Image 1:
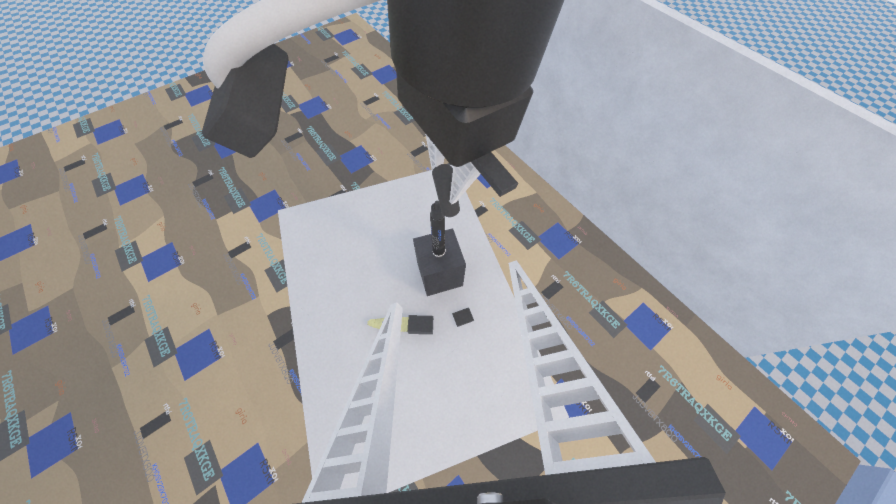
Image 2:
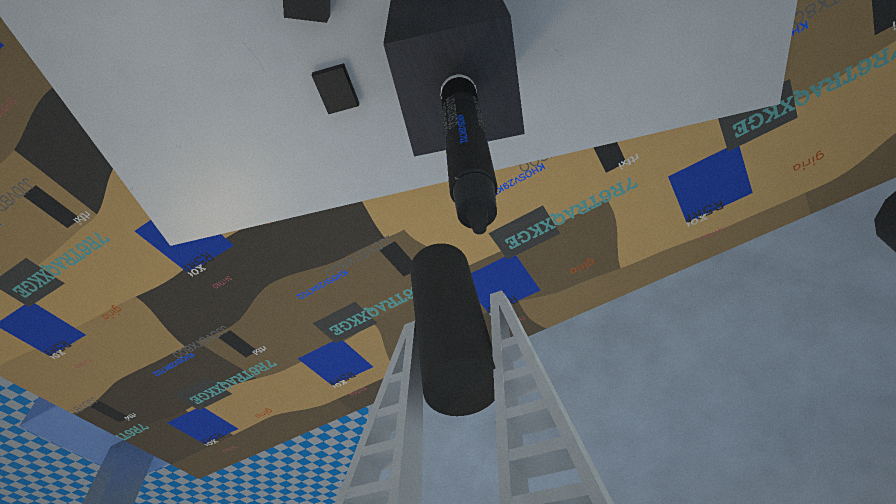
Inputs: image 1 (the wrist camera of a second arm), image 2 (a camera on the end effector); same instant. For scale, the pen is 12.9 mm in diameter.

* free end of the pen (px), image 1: (436, 202)
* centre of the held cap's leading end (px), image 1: (450, 209)
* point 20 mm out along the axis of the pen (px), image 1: (436, 188)
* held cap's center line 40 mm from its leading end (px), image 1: (444, 178)
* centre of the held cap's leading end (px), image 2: (439, 268)
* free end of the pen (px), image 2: (479, 229)
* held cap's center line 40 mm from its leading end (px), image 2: (458, 365)
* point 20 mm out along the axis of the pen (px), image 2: (487, 276)
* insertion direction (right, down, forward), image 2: [-0.05, -0.63, 0.78]
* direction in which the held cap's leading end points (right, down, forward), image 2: [-0.12, -0.51, 0.85]
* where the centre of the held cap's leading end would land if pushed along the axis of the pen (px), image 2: (438, 261)
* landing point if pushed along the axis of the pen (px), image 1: (450, 211)
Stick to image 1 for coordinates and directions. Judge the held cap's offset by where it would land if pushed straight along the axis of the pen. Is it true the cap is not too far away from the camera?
Yes
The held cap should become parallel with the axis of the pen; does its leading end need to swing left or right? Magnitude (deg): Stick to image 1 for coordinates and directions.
left, 8°
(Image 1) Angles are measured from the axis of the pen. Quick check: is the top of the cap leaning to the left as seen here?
Yes.
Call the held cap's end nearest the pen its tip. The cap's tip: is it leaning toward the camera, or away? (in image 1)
toward
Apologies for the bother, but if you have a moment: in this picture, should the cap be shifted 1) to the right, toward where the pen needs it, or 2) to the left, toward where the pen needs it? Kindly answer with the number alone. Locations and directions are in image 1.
2
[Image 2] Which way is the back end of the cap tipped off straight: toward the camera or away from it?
The back end is tipped toward the camera.
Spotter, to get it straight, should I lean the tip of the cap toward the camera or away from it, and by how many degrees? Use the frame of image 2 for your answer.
Toward the camera, 7°
